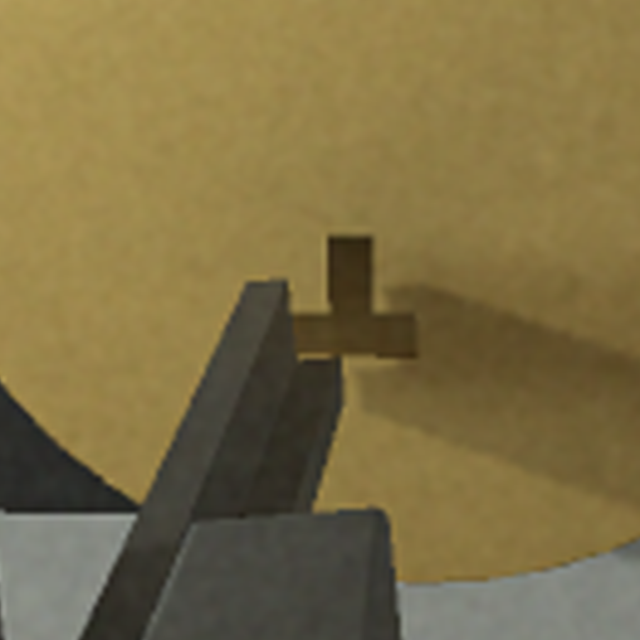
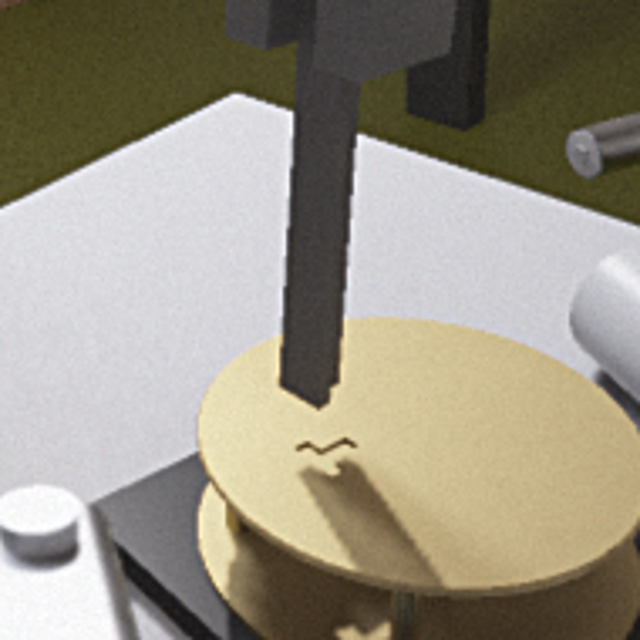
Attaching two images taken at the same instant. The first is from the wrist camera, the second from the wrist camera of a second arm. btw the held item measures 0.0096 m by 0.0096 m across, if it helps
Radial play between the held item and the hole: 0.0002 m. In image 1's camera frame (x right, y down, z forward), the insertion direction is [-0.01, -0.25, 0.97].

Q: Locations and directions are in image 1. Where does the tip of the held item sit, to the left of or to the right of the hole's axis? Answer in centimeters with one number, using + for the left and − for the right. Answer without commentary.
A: 0.5
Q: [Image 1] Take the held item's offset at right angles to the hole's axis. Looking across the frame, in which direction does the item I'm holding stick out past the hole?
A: To the left.
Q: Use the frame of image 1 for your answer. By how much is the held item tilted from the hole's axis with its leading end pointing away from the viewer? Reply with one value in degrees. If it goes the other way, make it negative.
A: 4
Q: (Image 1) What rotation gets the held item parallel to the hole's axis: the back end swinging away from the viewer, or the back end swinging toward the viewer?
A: Away
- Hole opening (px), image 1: (351, 296)
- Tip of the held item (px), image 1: (274, 341)
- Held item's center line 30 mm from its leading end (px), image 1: (218, 480)
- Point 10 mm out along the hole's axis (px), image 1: (339, 342)
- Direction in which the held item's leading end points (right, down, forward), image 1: [0.00, -0.18, 0.98]
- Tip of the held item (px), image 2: (315, 390)
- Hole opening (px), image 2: (332, 451)
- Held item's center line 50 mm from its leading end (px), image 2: (332, 139)
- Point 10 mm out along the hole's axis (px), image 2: (333, 405)
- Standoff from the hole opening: 1.0 cm
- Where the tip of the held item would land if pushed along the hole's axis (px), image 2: (315, 437)
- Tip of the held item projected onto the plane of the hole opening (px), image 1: (289, 293)
